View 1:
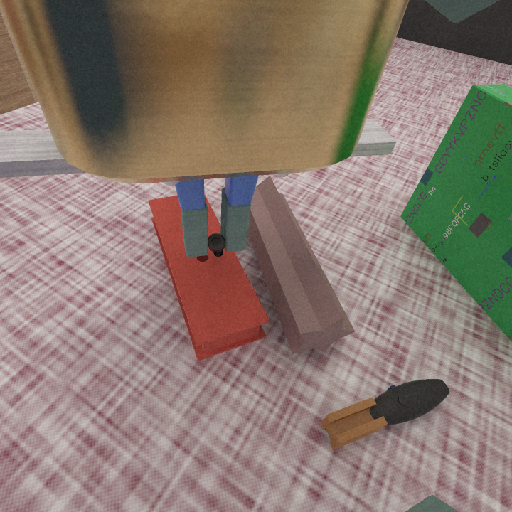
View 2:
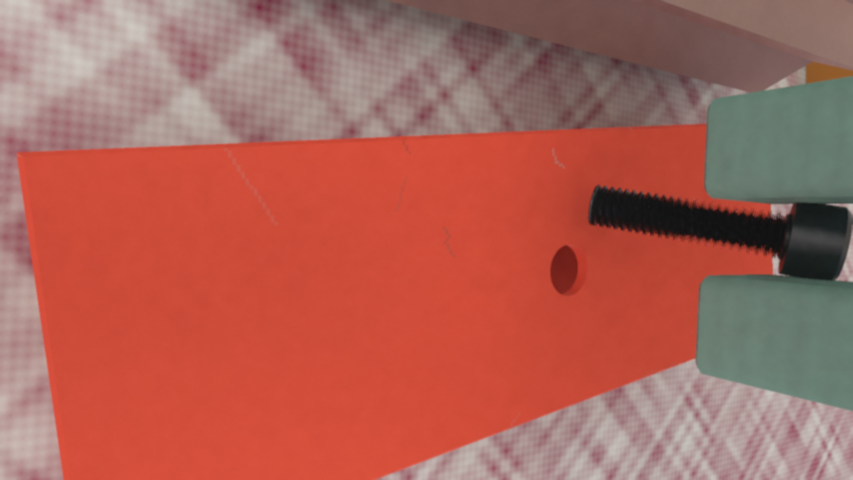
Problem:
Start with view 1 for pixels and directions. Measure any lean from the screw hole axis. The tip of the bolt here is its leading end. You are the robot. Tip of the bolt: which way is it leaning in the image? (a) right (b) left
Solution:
a

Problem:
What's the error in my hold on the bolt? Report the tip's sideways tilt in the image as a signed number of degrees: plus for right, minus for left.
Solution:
4°

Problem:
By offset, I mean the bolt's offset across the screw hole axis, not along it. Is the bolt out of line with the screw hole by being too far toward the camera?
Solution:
No

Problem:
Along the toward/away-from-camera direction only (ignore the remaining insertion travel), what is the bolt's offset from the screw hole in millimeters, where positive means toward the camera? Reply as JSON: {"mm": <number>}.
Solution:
{"mm": -1}

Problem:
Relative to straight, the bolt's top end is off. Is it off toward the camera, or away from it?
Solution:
toward

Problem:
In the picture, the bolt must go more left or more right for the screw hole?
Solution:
More left

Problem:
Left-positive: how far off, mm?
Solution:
-8 mm

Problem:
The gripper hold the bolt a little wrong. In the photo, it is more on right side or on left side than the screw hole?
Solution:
Right side
